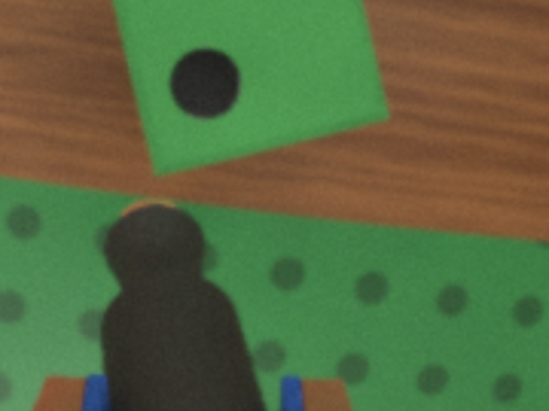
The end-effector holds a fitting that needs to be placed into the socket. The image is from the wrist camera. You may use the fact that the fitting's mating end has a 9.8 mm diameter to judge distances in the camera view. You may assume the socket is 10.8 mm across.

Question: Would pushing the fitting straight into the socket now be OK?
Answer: Not yet. Swing the fitting's tail end 5° left and 18° toward the top of the picture, pivoting on its tip. Shift the fitting 8.1 mm right and 19.2 mm toward the top of the picture. Then push it straight in.
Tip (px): [151, 229]
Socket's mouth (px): [205, 83]
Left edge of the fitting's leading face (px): [117, 231]
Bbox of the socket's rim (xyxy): [169, 47, 241, 119]
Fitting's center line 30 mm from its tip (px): [176, 365]
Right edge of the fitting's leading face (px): [186, 228]
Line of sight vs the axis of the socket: 4°
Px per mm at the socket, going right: 6.7
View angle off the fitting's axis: 29°
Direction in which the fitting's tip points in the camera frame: [-0.16, -0.32, 0.93]
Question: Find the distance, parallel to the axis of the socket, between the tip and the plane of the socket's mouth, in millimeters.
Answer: Can't tell exactly from nearly end-on: roughly 12 to 26 mm. A side view would settle it.
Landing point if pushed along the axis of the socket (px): [151, 211]
